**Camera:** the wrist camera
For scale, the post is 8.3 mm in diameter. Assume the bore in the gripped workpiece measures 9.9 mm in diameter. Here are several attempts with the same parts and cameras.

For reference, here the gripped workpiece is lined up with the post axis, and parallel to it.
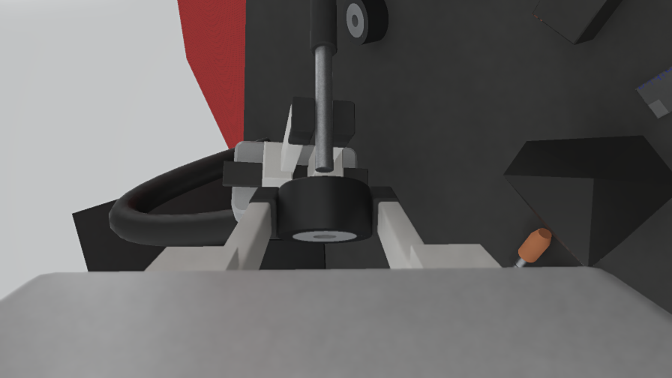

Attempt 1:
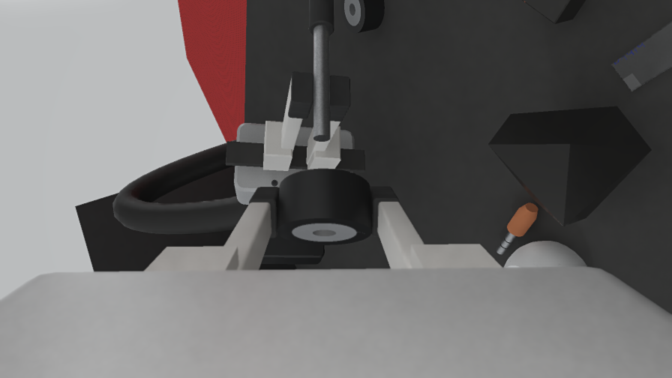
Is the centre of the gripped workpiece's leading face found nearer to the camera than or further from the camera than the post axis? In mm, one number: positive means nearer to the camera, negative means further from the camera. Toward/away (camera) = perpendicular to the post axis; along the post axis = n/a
7.9
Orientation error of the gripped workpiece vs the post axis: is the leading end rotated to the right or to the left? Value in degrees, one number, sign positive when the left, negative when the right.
-1
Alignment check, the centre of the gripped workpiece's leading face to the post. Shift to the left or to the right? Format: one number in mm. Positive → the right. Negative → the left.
-1.3
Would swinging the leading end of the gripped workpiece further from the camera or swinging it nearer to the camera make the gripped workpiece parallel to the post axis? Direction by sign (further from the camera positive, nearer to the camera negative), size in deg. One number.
-6
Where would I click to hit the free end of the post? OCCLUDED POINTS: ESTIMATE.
[321, 138]
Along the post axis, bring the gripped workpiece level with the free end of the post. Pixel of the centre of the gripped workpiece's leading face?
[324, 131]
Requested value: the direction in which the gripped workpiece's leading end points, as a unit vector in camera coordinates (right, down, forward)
[0.00, -0.92, 0.40]
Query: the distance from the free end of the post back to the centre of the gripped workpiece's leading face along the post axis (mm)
27.0 mm

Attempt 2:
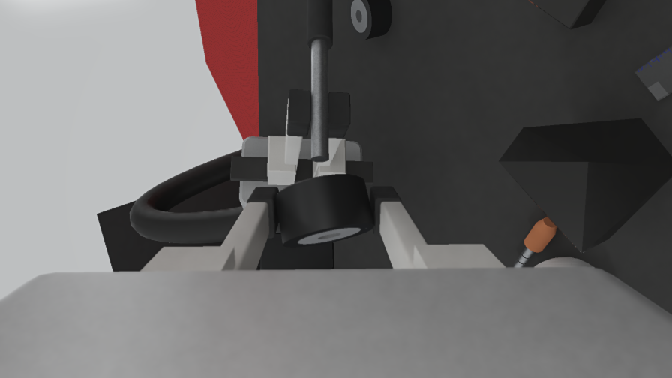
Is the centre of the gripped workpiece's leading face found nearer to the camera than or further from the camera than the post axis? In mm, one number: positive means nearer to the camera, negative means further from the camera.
3.4
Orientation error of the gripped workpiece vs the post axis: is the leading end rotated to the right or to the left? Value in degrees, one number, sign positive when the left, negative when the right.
11
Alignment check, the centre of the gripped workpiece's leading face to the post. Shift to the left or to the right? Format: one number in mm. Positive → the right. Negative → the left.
0.1
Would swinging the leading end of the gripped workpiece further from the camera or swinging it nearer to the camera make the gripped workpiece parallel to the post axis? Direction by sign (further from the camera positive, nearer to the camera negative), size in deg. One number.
0
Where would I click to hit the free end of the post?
[320, 159]
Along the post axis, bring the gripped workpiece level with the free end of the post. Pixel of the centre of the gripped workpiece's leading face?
[319, 156]
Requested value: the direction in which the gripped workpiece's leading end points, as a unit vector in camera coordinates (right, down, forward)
[-0.20, -0.94, 0.27]
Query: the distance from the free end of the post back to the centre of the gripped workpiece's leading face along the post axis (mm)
15.6 mm

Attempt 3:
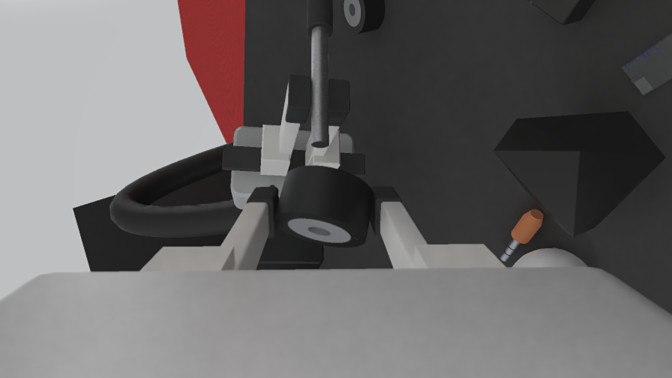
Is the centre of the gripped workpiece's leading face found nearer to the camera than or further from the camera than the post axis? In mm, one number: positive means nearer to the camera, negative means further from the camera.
1.6
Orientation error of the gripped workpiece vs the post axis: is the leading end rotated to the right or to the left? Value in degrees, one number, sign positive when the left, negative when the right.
-13
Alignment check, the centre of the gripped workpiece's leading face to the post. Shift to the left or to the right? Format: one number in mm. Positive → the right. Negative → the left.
-4.3
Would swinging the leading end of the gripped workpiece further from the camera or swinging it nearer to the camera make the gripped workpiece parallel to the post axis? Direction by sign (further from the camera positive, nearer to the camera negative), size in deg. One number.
-8
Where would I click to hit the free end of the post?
[320, 144]
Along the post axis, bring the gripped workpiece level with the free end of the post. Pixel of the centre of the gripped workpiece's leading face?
[329, 143]
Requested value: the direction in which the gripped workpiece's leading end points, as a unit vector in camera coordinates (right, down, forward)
[0.21, -0.89, 0.41]
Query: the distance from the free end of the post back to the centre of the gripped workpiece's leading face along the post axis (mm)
21.0 mm

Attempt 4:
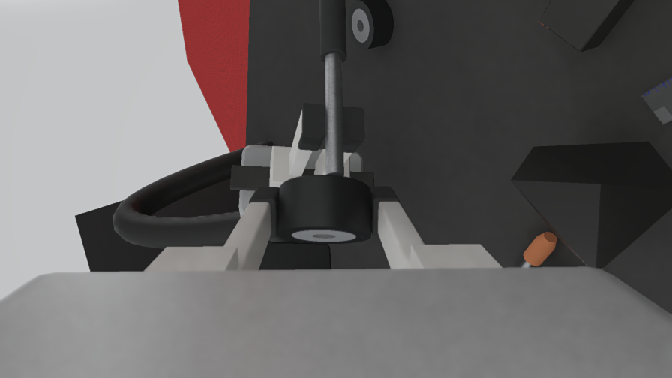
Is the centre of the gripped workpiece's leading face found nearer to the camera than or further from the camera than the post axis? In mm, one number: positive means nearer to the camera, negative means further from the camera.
3.3
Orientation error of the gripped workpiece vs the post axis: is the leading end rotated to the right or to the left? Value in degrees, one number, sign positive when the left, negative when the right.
-2
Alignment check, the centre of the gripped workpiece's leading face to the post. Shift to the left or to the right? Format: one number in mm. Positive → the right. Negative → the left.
4.4
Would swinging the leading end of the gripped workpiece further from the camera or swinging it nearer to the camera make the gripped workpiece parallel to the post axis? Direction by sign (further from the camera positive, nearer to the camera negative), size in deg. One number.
-1
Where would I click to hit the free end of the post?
[335, 175]
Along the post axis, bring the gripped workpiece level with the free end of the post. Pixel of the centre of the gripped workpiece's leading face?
[325, 173]
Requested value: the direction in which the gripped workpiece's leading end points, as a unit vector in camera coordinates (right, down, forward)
[0.02, -0.95, 0.30]
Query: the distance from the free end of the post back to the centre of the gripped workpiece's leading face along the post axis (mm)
7.4 mm

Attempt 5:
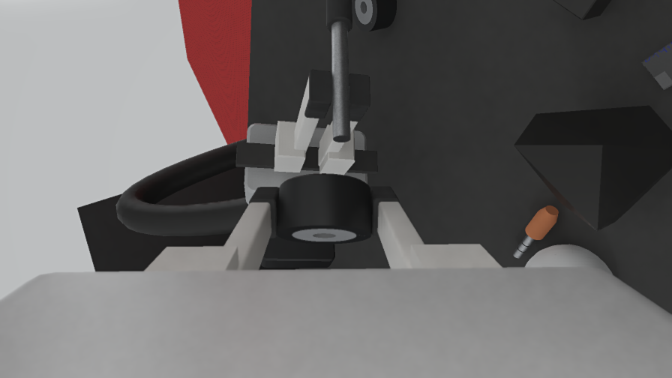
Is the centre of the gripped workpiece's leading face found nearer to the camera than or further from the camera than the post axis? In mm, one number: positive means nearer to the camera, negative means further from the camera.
1.5
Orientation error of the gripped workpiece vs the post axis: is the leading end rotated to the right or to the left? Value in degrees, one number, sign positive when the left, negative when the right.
-1
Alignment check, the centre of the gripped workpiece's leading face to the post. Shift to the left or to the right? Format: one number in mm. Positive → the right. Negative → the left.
7.9
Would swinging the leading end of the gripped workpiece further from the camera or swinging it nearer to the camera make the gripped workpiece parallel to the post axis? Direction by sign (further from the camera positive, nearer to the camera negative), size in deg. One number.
-2
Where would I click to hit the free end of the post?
[341, 139]
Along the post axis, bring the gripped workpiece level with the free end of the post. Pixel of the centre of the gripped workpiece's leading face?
[324, 137]
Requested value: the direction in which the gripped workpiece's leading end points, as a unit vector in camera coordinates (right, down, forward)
[0.01, -0.95, 0.32]
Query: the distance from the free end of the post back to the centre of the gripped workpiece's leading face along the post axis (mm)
24.4 mm

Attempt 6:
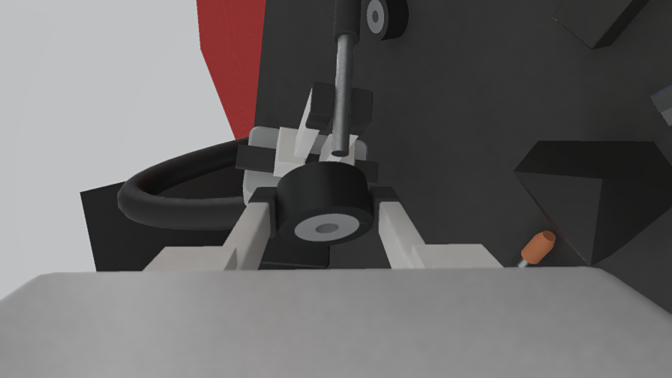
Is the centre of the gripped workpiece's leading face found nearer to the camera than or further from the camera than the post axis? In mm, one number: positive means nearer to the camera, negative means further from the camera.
1.3
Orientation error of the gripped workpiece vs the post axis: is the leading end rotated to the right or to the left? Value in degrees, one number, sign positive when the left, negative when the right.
10
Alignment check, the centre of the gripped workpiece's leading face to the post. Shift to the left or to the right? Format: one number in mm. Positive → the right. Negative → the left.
7.3
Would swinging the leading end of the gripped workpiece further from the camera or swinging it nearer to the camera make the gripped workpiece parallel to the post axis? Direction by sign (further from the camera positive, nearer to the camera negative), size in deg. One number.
-14
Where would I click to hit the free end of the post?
[339, 153]
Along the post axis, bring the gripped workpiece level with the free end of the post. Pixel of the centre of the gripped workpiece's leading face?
[324, 151]
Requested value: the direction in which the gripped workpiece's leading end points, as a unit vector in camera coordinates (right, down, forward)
[-0.12, -0.86, 0.50]
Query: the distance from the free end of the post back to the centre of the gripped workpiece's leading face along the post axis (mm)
16.1 mm

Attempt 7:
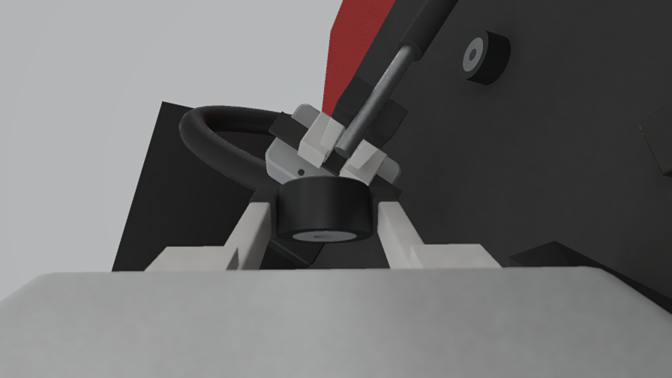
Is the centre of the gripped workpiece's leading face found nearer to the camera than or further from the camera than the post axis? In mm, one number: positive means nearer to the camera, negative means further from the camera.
-4.8
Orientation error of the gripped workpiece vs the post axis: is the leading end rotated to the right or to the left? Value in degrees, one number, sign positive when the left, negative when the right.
32
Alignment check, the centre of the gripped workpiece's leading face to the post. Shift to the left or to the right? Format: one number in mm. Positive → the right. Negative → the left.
-2.2
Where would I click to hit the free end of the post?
[342, 152]
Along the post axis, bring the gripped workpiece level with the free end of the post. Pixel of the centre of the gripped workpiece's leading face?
[344, 158]
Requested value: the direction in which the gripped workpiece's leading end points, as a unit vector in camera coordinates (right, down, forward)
[-0.01, -0.96, 0.29]
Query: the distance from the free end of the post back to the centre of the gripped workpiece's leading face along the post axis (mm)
17.1 mm
